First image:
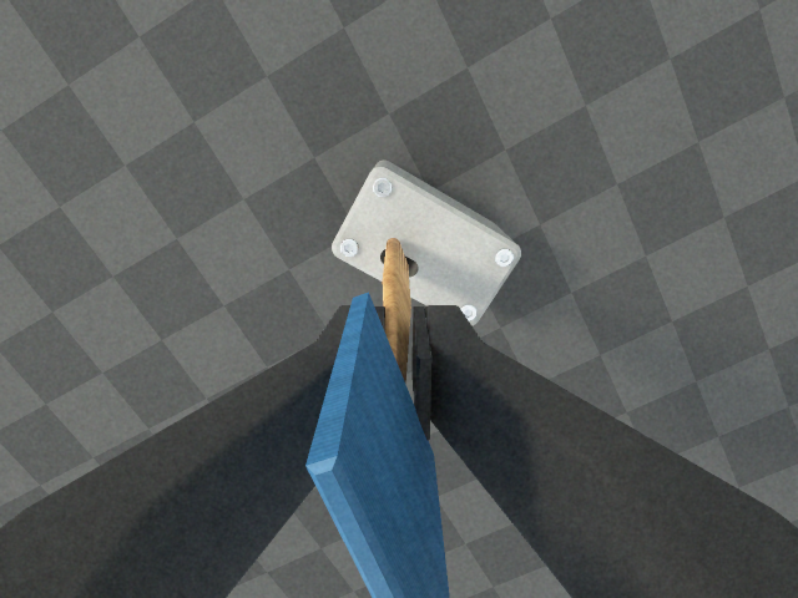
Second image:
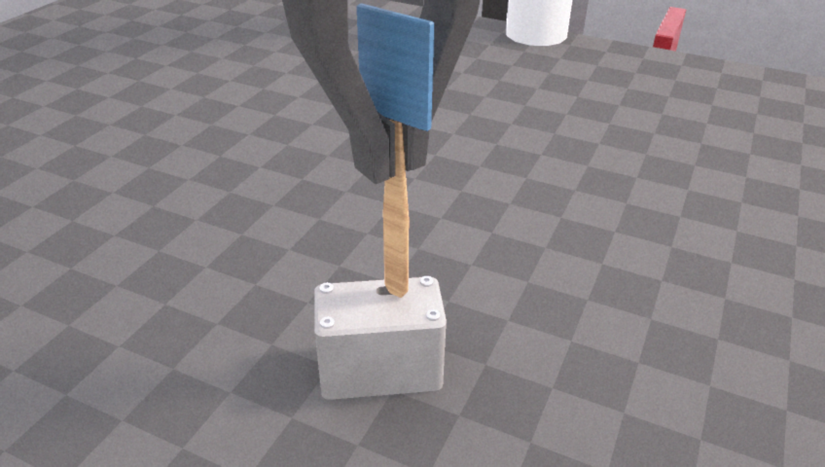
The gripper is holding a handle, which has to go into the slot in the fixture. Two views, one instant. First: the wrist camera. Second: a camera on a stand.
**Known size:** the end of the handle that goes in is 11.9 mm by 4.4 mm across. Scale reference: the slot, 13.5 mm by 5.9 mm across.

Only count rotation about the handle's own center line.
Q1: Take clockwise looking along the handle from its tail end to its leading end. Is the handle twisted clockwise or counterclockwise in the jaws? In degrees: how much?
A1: counterclockwise, 20°
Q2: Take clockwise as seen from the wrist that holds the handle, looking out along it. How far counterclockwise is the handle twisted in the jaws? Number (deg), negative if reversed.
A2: 20
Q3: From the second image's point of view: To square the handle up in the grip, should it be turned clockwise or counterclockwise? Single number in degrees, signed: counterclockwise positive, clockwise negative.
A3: -20
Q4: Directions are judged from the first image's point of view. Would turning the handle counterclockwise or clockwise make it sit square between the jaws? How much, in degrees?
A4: clockwise, 20°
